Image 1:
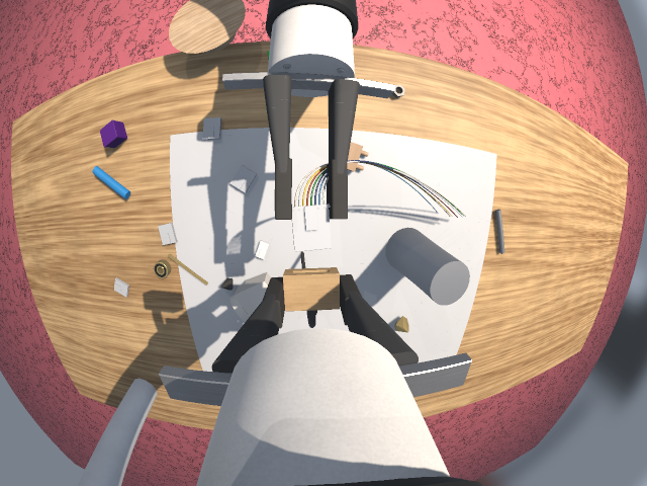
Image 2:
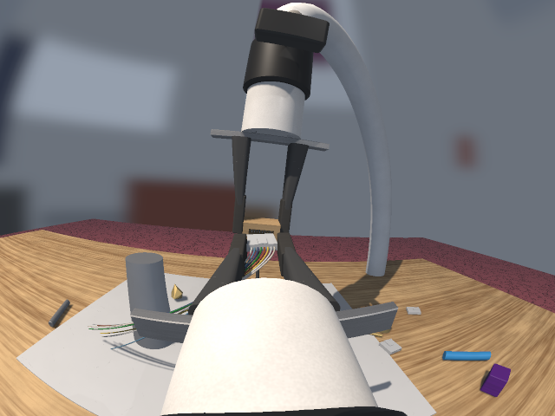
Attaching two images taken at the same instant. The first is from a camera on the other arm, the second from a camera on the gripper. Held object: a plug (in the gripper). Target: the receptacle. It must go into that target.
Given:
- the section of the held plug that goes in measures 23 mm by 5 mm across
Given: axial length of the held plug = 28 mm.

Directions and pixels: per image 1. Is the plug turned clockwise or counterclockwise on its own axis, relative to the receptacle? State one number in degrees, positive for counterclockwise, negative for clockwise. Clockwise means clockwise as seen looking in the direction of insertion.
7
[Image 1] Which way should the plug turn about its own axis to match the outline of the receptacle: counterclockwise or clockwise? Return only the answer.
Clockwise
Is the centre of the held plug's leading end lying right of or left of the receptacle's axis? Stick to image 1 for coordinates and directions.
Right
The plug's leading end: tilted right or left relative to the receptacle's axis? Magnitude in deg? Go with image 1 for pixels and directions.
Right, 2°
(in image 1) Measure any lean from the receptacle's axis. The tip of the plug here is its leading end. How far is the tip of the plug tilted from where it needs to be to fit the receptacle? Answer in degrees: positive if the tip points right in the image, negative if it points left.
+2°
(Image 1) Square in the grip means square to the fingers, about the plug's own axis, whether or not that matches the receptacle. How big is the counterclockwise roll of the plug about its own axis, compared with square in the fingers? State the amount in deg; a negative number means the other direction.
0
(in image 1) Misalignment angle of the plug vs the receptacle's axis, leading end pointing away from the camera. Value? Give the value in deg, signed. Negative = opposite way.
2
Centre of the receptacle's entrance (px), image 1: (311, 271)
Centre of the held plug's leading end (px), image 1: (312, 249)
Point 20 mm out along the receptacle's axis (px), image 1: (309, 240)
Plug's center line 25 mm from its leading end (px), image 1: (309, 210)
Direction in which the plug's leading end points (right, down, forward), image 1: [0.07, 0.98, 0.17]
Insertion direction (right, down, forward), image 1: [0.03, 0.99, 0.13]
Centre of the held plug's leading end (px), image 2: (260, 236)
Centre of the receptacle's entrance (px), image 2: (261, 232)
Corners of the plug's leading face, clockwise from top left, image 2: (246, 234), (273, 233), (273, 238), (247, 239)
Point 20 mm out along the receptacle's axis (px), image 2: (261, 240)
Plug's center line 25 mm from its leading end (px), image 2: (262, 246)
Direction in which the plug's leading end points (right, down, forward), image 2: [-0.15, -0.18, 0.97]
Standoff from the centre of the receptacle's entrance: 14 mm
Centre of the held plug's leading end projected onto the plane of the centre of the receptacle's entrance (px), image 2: (259, 231)
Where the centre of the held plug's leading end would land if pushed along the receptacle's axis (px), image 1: (313, 271)
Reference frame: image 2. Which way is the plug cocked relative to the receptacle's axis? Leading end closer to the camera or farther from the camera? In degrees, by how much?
Farther, 2°
